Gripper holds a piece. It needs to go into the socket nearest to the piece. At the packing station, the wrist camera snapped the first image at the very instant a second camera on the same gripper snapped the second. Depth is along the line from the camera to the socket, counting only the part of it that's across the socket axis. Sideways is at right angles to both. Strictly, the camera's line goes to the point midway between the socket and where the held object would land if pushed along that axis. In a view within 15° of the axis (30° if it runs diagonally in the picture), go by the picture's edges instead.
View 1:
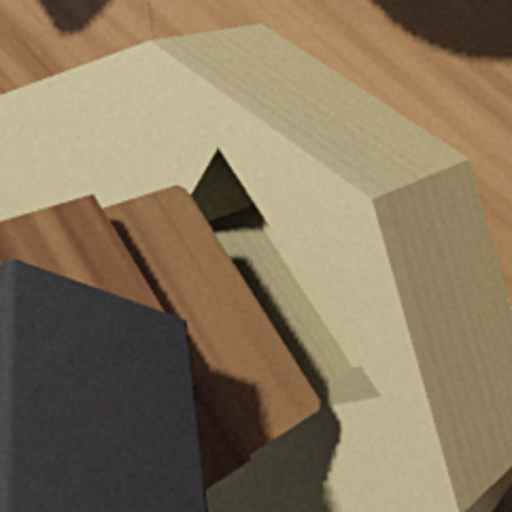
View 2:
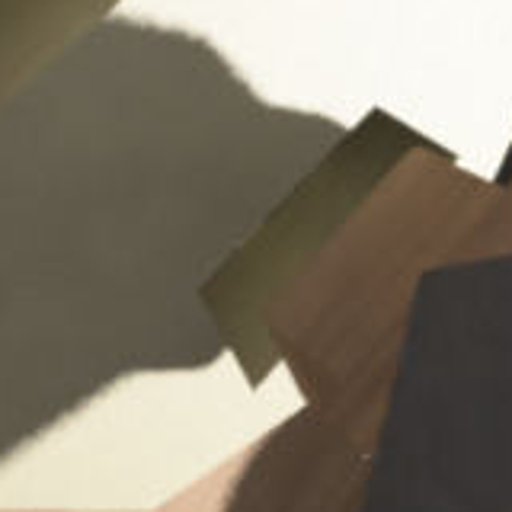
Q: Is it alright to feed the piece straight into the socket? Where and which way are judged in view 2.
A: Yes. It's lined up and straight, so push it straight in.
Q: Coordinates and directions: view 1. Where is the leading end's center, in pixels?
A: (222, 312)
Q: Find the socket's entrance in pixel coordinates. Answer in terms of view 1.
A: (256, 296)
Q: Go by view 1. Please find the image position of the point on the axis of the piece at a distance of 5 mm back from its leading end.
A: (196, 324)
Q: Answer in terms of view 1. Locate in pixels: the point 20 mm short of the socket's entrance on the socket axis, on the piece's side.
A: (154, 344)
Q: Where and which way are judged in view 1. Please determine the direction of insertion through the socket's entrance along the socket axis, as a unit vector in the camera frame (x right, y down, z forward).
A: [0.68, -0.14, 0.72]
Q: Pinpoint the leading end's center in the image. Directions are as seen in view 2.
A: (366, 255)
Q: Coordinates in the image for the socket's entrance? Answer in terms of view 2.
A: (328, 232)
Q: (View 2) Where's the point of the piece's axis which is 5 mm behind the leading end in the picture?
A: (393, 272)
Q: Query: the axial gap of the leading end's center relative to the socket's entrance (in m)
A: 0.0072 m
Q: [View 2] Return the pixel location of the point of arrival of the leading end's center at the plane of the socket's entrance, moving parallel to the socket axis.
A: (328, 232)
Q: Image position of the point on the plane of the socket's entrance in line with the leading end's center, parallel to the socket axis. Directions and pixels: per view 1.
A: (256, 296)
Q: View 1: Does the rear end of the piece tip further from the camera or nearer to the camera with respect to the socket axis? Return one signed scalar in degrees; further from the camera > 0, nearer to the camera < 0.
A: 0
